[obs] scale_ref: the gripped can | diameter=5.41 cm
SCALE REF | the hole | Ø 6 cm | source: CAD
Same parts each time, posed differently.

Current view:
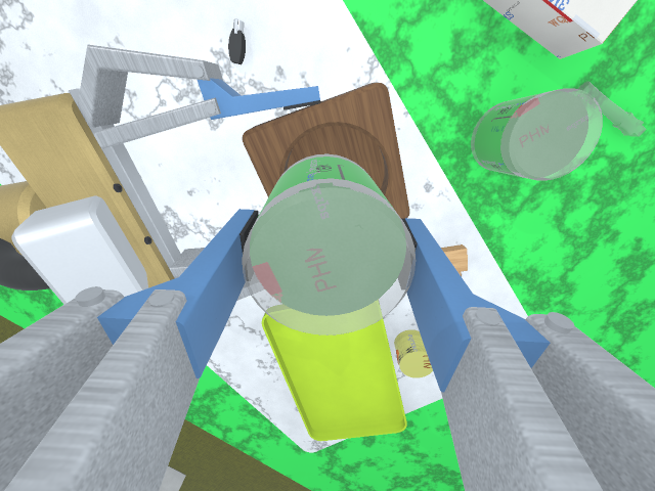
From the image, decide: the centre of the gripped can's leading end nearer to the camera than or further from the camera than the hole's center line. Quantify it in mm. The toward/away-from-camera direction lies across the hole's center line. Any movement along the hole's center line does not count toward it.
6 mm further
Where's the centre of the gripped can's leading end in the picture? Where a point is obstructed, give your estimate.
(325, 209)
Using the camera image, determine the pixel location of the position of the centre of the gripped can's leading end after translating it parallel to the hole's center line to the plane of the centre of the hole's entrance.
(326, 192)

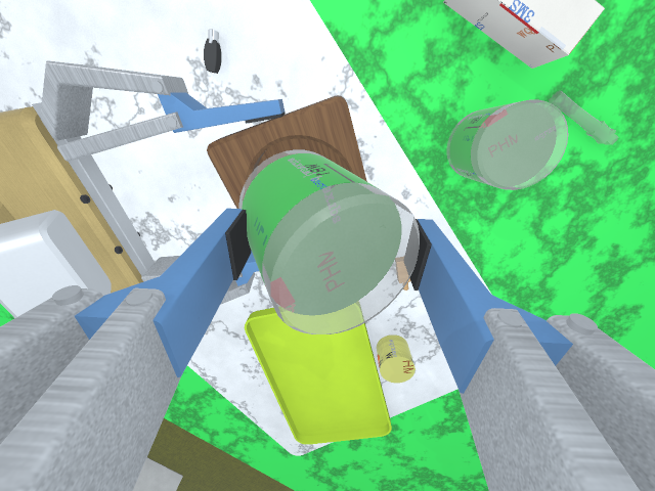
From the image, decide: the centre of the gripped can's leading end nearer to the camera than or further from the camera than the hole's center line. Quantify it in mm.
3 mm nearer
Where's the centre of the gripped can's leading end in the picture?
(295, 205)
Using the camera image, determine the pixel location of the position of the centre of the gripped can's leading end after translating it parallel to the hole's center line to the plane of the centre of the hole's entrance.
(300, 189)

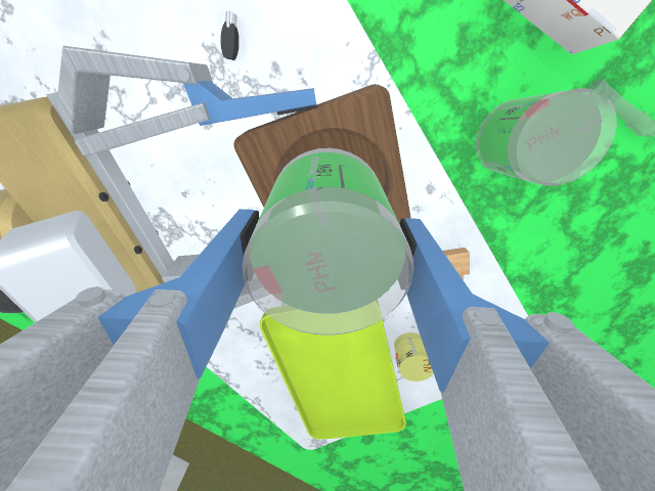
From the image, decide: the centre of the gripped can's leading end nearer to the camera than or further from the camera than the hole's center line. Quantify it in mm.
1 mm further
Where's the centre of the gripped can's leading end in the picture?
(327, 202)
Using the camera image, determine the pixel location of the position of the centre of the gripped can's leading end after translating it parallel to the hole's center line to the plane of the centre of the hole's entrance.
(328, 192)

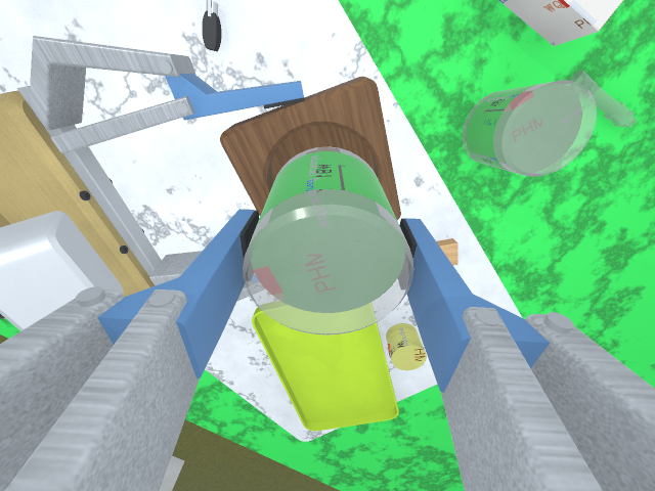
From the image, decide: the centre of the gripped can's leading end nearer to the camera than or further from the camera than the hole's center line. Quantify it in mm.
3 mm further
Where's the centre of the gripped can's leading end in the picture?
(326, 201)
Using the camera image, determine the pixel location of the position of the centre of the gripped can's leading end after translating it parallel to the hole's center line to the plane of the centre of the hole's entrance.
(326, 190)

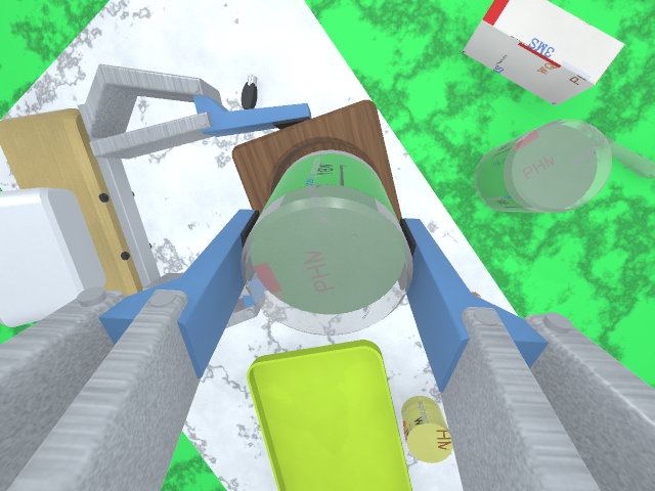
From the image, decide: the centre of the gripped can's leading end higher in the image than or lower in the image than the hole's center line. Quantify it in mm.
1 mm lower
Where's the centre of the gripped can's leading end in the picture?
(330, 204)
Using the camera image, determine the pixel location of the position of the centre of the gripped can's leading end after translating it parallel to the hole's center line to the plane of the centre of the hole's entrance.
(331, 202)
